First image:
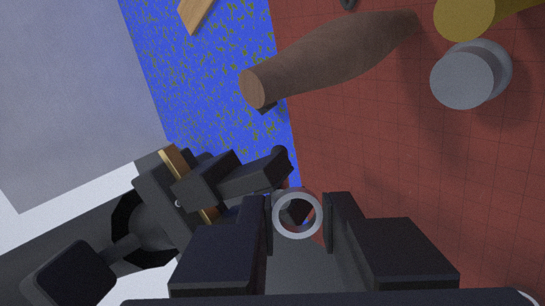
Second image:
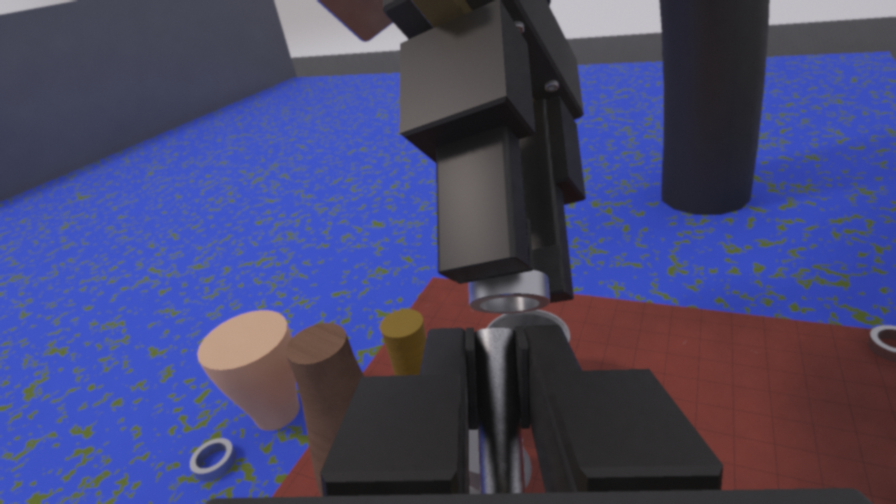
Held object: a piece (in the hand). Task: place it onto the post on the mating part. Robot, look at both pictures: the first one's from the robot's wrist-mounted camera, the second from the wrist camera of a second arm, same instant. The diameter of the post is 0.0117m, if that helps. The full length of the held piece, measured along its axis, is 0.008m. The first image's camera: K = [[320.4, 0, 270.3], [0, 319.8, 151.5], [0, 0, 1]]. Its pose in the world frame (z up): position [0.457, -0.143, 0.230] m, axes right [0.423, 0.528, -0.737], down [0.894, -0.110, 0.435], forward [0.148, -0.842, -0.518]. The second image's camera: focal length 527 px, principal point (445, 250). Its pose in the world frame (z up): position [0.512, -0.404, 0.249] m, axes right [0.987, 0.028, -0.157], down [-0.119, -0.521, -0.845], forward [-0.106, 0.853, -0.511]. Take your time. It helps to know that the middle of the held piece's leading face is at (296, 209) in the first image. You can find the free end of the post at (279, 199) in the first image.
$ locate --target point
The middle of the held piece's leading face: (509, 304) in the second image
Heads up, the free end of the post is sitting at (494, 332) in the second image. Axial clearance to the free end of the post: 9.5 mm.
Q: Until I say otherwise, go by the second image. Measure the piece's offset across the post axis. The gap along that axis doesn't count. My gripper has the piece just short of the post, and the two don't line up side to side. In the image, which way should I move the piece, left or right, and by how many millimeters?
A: Left, 5 mm

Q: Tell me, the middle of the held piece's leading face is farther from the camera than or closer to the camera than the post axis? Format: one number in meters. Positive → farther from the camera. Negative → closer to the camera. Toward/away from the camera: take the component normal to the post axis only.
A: 0.007

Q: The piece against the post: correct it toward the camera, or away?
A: toward the camera

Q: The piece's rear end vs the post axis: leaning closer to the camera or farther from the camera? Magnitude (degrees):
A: 0 degrees

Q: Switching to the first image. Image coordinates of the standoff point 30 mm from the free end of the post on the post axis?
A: (280, 225)

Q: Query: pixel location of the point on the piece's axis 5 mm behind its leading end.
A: (297, 213)

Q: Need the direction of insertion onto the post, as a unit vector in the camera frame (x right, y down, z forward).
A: [0.02, -0.24, 0.97]

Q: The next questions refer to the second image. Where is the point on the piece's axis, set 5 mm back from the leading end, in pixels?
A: (508, 289)

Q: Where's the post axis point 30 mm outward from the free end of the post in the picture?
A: (489, 235)

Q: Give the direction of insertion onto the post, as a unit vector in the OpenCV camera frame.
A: [0.02, 0.94, -0.34]

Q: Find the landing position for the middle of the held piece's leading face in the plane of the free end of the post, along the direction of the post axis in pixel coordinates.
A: (511, 335)

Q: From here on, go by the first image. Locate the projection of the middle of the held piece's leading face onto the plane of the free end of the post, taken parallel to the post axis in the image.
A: (295, 202)

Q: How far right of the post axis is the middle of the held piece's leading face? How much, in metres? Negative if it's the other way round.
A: 0.008

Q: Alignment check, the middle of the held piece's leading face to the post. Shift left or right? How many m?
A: 0.008 m left
